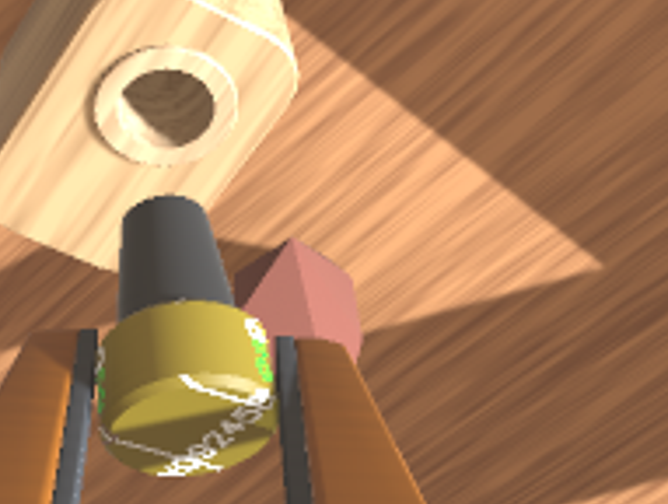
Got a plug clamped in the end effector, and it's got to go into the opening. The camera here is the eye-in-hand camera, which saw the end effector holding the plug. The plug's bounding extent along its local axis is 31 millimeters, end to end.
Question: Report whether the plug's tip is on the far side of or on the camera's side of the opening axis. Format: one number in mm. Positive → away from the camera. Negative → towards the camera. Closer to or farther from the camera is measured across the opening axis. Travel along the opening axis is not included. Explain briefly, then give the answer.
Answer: Tip at (164, 223), opening at (165, 109)
Gap along the axis ≈ 27.3 mm
Pushed straight in, it lands at (158, 109)
Its miss has a component of 0.8 px towards the camera
Scale that way ≈ 4.73 px/mm
Offset = 0.8 / 4.73 = 0.2 mm
So: -0.2

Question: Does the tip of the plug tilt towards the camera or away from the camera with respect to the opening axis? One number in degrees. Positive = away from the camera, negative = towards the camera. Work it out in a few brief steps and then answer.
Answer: Tip at (164, 223)
30 mm back along its center line: (190, 422)
If it were straight, that would be at (173, 399)
The difference has a component of 27.4 px away from the camera
At about 5.55 px/mm, that's 27.4 / 5.55 = 4.9 mm
Its back end leans asin(4.9 / 30) = 9° that way, so its tip points towards the camera
So: -9

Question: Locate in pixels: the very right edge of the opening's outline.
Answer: (214, 107)

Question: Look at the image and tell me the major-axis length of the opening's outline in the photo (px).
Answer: 98 px

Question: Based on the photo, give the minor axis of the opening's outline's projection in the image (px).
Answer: 79 px

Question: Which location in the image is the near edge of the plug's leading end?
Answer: (163, 195)
